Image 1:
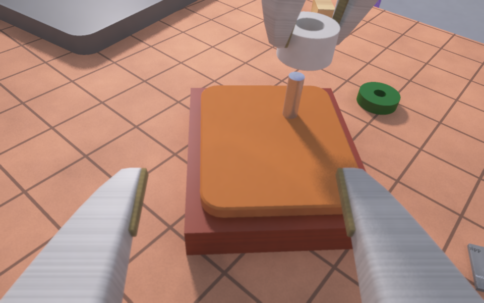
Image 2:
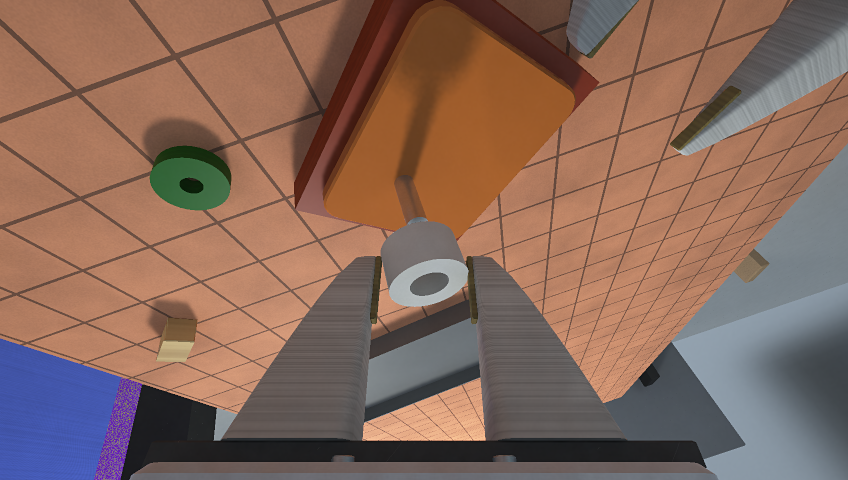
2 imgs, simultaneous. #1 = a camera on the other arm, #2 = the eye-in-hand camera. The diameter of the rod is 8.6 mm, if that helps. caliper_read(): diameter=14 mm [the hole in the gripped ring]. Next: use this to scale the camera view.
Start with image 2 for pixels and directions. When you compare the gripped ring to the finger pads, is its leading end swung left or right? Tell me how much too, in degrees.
left, 14 deg
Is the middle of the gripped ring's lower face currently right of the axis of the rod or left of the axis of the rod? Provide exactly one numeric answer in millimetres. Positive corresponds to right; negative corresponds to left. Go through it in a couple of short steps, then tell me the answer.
Leading end at (417, 247), rod at (417, 224)
Gap along the axis ≈ 11.0 mm
Pushed straight on, it lands at (411, 225)
Its miss has a component of 6.5 px left
Scale that way ≈ 2.55 px/mm
Offset = 6.5 / 2.55 = 2.5 mm
=> -2.5
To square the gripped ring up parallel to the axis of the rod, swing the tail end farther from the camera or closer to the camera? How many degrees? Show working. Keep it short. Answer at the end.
If it were straight, the gripped ring would be seen about 53° from end-on
It's seen about 53° from end-on
Its tail end leans 53 - 53 = 0°
=> 0 deg
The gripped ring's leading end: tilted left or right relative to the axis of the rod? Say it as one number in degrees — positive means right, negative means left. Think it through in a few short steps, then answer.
Leading end at (417, 247)
10 mm back along its center line: (424, 268)
If it were straight, that would be at (424, 268)
The difference has a component of 0.1 px left
At about 2.81 px/mm, that's 0.1 / 2.81 = 0.0 mm
Its tail end leans asin(0.0 / 10) = 0° that way
=> 0
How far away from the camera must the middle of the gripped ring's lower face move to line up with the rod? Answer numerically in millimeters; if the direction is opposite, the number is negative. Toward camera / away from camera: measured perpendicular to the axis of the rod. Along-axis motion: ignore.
+0.6
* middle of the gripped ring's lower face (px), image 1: (304, 56)
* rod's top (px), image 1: (296, 76)
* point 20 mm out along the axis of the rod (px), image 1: (303, 40)
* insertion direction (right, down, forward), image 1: [-0.05, 0.71, 0.70]
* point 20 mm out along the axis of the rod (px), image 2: (431, 264)
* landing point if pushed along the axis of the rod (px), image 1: (300, 74)
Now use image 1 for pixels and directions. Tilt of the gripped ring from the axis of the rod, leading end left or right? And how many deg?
0 deg
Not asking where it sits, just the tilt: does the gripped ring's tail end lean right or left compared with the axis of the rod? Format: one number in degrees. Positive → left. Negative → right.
0
